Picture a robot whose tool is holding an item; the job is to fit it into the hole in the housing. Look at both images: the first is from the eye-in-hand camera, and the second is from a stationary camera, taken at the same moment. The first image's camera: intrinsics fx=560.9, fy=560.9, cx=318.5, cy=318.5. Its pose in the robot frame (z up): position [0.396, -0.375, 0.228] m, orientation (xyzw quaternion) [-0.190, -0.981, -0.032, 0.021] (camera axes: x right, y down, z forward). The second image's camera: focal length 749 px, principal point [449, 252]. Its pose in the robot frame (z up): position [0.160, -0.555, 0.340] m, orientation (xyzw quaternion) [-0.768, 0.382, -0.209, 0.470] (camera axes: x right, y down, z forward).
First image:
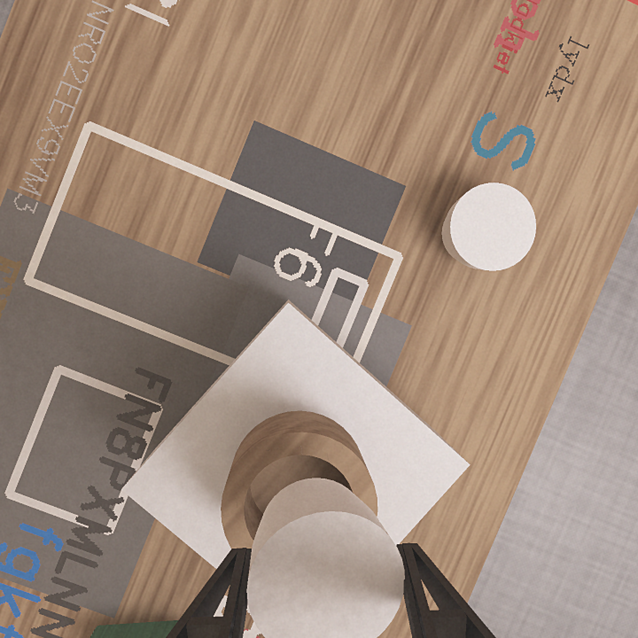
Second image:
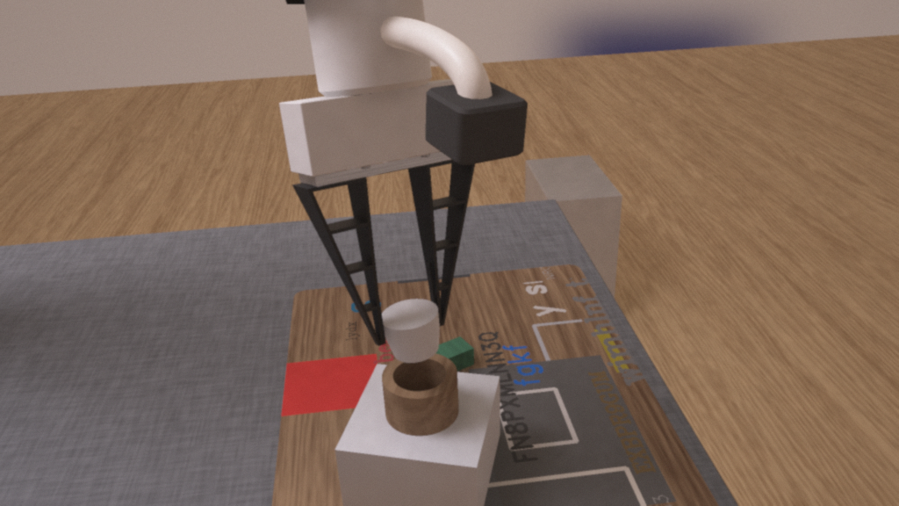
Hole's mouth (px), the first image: [299, 509]
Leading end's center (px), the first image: [313, 528]
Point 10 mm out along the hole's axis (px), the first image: [300, 524]
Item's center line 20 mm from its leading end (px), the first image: [324, 576]
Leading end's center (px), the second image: [416, 349]
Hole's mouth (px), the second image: [419, 374]
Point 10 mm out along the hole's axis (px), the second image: [418, 360]
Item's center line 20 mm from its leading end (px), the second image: [410, 319]
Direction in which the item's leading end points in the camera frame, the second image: [0.15, 0.89, 0.44]
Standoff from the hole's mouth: 2.1 cm
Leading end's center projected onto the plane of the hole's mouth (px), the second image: [418, 379]
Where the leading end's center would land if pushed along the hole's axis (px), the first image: [310, 496]

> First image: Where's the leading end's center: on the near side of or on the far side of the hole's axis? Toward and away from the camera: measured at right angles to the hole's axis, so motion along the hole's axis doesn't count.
Near side

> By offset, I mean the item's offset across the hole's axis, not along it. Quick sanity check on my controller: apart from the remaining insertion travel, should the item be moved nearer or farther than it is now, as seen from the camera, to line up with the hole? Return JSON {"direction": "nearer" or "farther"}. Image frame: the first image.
{"direction": "farther"}

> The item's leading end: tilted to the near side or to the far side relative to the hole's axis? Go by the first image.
Near side

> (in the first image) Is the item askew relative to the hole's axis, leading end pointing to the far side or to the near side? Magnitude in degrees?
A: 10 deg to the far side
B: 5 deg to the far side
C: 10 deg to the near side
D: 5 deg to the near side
D

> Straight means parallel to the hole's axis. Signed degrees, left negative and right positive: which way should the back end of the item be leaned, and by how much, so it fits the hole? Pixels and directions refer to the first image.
-4°

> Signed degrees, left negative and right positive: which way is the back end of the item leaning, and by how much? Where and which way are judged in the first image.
+4°

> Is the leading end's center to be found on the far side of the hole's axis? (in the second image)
No

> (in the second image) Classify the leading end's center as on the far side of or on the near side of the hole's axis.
Near side

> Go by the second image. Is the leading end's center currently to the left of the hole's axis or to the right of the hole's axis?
Left

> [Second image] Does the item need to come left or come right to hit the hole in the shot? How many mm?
Right, 1 mm
